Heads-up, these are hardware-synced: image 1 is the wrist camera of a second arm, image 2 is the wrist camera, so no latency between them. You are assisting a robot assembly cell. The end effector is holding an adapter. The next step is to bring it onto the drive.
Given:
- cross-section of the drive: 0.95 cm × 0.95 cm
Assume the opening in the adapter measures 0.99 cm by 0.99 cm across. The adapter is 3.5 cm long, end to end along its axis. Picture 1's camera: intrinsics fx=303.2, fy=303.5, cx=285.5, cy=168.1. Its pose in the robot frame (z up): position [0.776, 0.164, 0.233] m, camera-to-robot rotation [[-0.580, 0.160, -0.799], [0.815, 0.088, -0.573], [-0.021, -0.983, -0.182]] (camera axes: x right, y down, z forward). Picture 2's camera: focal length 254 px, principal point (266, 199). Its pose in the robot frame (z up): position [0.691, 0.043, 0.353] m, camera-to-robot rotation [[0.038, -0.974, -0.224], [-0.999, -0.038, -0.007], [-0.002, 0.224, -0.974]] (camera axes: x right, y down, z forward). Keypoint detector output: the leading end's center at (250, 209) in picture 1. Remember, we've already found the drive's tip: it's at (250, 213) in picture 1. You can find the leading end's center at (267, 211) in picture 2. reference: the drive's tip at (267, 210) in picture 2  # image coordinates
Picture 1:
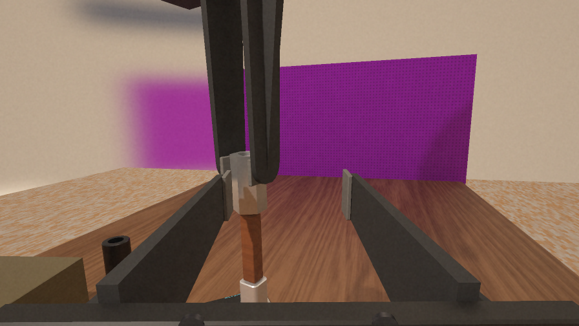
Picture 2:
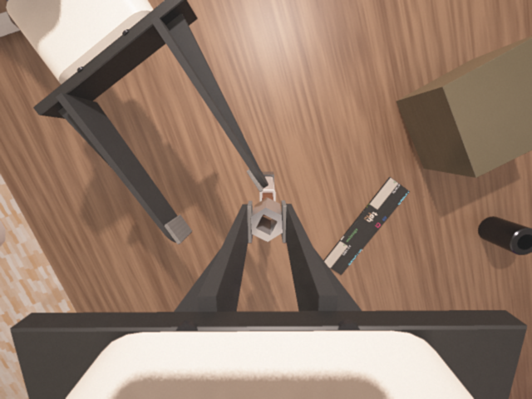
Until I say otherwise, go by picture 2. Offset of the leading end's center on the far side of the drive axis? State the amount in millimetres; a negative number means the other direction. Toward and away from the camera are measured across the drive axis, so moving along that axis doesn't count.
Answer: 0.0
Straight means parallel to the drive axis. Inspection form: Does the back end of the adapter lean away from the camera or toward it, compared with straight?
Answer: The back end leans 2° toward the camera.
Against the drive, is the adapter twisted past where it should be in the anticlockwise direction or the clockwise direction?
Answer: clockwise
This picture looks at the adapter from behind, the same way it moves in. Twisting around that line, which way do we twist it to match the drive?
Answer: Counterclockwise.
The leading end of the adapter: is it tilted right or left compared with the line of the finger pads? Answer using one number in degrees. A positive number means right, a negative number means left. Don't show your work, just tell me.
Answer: 1
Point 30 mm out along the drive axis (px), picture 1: (248, 166)
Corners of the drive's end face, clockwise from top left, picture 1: (241, 214), (249, 210), (259, 212), (251, 216)
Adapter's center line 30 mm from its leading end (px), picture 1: (247, 162)
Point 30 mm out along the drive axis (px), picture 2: (268, 223)
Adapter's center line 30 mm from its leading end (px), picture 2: (266, 222)
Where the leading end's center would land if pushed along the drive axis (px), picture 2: (267, 210)
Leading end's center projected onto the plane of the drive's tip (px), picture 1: (250, 213)
